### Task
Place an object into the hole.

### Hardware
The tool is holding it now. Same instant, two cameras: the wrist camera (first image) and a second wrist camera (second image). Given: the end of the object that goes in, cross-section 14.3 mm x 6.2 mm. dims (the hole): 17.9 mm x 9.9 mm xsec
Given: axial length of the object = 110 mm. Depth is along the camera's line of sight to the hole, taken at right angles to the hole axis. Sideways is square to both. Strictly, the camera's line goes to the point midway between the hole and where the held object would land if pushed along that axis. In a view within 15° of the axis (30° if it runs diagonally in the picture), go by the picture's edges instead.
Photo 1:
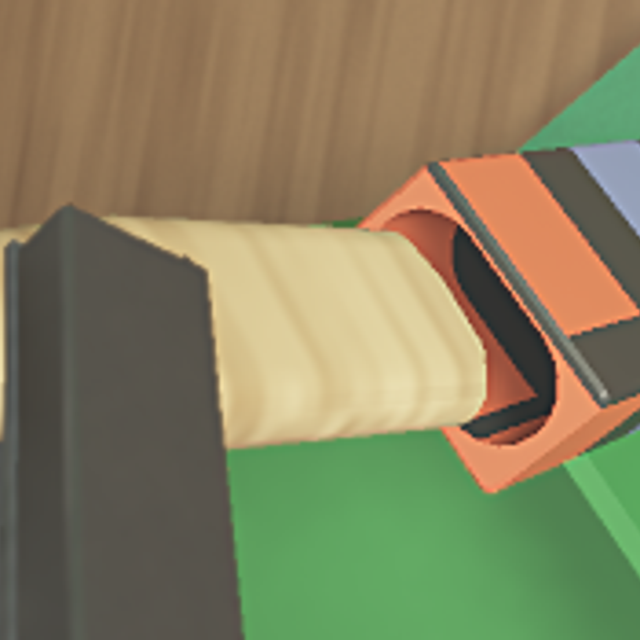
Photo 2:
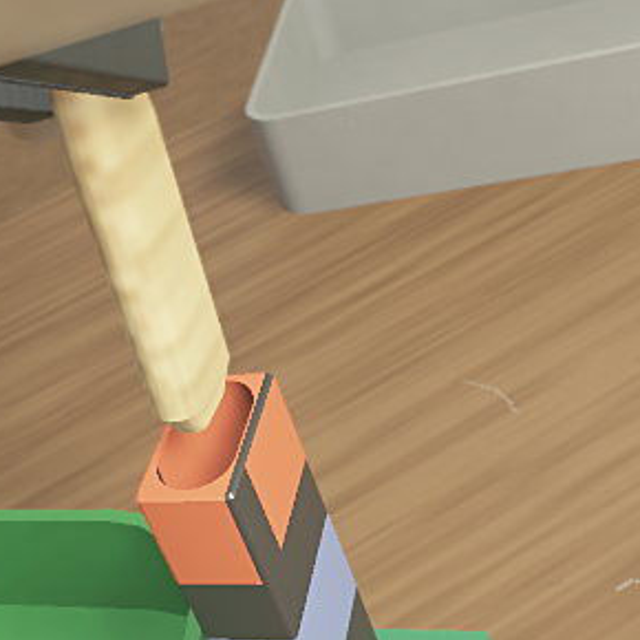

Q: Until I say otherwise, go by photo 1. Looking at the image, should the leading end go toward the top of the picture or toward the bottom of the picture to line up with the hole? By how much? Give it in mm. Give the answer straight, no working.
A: 0.2 mm down
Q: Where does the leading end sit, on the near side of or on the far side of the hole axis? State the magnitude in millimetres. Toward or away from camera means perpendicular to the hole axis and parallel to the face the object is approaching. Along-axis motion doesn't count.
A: 0.6 mm to the near side
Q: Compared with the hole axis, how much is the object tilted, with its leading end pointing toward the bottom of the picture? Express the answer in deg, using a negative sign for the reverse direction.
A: 6
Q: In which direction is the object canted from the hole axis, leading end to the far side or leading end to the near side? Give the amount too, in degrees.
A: 0°
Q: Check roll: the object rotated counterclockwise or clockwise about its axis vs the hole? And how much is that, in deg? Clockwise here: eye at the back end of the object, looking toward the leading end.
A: 2° clockwise
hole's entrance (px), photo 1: (458, 324)
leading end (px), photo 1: (442, 325)
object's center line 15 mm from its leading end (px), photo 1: (330, 327)
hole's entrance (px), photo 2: (206, 432)
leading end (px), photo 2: (201, 410)
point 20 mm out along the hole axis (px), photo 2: (147, 301)
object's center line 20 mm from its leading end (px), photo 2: (153, 264)
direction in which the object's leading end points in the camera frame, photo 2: [0.26, 0.88, 0.40]
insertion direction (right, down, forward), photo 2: [0.32, 0.83, 0.46]
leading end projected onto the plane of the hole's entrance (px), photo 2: (211, 432)
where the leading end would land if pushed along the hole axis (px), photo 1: (464, 319)
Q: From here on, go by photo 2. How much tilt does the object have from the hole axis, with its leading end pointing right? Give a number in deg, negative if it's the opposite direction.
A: -5
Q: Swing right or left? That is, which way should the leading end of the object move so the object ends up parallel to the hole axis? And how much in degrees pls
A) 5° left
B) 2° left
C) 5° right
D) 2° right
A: C
